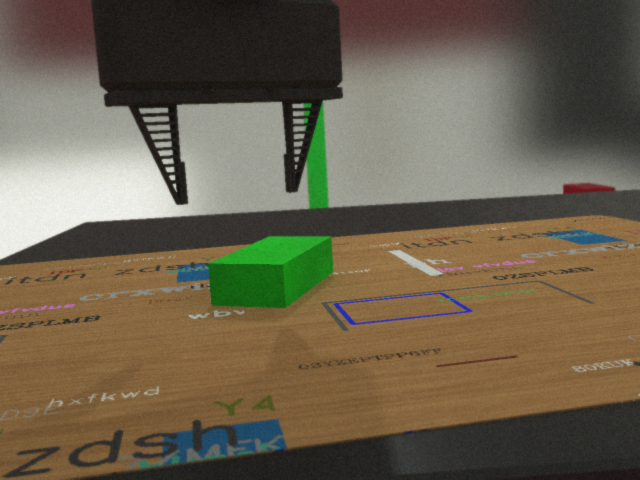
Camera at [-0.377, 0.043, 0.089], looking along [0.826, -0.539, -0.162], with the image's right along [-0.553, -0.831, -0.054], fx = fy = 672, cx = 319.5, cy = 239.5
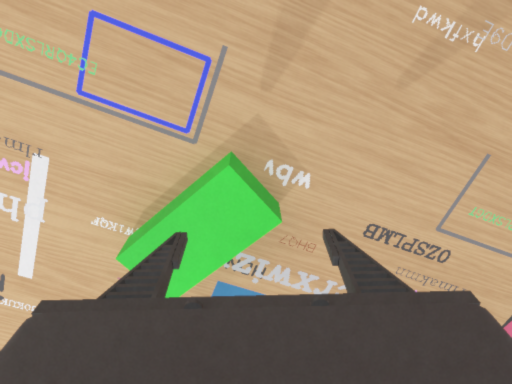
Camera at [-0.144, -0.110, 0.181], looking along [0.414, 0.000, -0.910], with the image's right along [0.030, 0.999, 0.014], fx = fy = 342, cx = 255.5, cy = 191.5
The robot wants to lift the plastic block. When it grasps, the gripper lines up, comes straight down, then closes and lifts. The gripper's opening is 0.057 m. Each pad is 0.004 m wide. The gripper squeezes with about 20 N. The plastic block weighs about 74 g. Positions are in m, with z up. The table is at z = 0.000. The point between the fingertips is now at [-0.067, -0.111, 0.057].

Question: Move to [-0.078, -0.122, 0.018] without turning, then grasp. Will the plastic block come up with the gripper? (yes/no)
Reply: no

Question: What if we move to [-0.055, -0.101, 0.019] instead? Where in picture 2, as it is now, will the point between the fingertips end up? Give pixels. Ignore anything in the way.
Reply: [272, 217]

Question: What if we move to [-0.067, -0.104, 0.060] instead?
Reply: [270, 238]

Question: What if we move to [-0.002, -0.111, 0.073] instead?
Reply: [258, 374]

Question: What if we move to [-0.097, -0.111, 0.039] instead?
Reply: [252, 153]

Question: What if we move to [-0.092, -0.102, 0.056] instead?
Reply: [275, 179]

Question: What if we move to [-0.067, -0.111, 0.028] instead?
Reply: [254, 203]

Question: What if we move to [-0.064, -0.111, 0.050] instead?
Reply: [255, 232]
